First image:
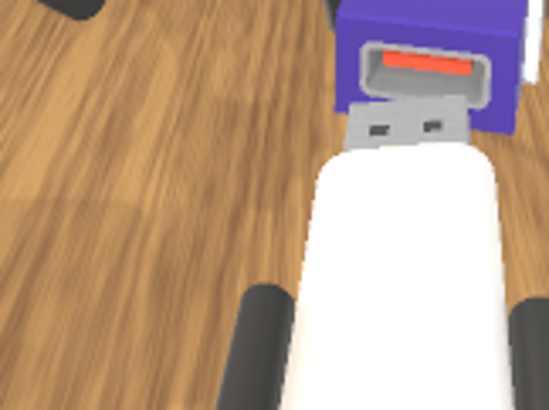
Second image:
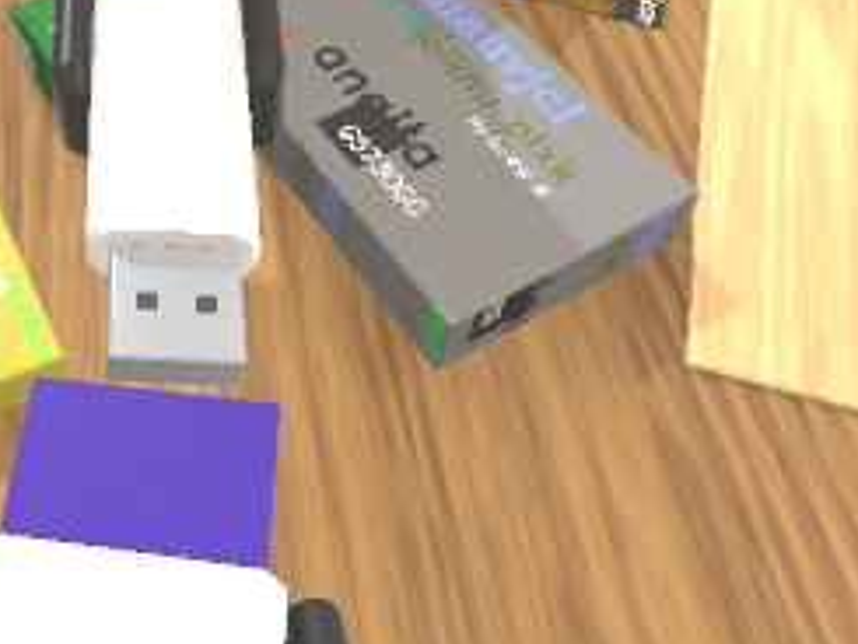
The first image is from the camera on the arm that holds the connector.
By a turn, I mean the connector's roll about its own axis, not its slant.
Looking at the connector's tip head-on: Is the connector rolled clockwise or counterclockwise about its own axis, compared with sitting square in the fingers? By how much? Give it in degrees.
Clockwise, 9 degrees
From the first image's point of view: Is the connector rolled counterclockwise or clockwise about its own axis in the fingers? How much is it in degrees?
Counterclockwise, 9 degrees
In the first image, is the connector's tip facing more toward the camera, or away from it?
Away
